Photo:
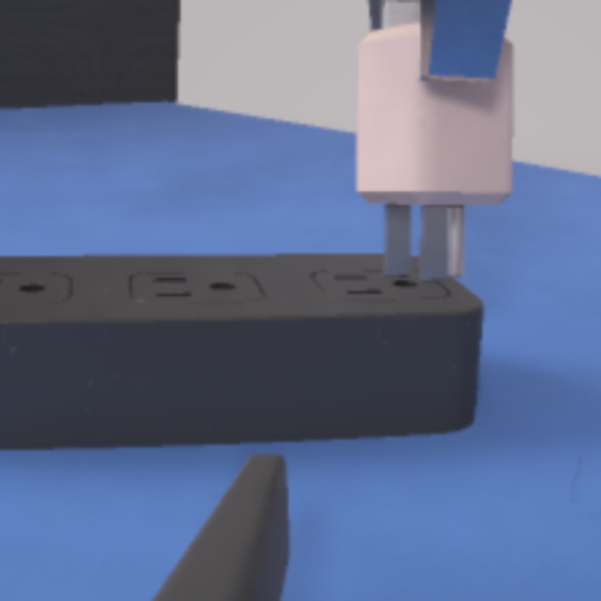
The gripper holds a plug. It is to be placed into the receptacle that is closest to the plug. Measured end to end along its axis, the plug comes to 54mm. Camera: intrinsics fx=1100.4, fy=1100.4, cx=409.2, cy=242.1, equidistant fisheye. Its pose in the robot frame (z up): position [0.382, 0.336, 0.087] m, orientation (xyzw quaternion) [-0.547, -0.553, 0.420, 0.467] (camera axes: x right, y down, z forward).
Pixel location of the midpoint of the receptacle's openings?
(379, 284)
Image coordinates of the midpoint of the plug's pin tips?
(432, 278)
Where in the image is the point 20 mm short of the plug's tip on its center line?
(434, 186)
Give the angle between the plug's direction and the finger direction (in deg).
5
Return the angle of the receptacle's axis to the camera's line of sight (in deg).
76
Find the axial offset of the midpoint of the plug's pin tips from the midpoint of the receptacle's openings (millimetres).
3
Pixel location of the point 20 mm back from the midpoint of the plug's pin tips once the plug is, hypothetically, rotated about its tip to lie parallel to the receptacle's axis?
(438, 187)
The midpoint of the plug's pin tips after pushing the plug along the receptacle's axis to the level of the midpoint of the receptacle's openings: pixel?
(432, 291)
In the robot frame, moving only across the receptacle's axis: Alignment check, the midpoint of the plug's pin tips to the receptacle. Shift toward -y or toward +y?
-y
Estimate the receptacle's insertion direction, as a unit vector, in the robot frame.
[0.00, 0.00, -1.00]
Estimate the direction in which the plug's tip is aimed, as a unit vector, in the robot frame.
[0.17, 0.04, -0.98]
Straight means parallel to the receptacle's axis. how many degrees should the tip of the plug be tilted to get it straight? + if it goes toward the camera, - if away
-10°
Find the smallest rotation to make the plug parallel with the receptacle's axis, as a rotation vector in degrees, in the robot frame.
[-2, 10, 0]
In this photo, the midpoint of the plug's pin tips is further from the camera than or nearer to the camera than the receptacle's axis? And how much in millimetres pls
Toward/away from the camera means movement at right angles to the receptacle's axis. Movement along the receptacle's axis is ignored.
Hard to tell from this view: somewhere between 9 mm nearer and 1 mm further. A closer look or another angle would help.
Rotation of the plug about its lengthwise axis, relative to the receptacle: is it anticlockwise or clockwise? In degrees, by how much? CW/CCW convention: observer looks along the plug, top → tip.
21° anticlockwise
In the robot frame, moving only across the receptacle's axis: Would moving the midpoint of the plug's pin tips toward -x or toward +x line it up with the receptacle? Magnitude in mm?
Hard to tell from this view: probably between 6 mm -x and 5 mm +x. A closer look or another angle would help.
